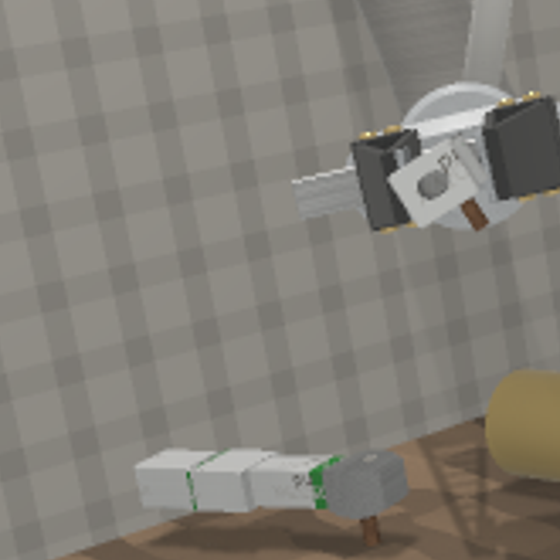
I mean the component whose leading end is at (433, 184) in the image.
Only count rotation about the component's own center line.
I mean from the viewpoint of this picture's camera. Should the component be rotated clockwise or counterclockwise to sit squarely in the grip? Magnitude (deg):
Clockwise, 20°
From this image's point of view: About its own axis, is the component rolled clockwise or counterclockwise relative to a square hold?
Counterclockwise
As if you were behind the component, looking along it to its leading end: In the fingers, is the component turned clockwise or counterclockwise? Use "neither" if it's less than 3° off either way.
Clockwise
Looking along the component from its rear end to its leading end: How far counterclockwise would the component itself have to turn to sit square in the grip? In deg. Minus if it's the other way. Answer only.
20
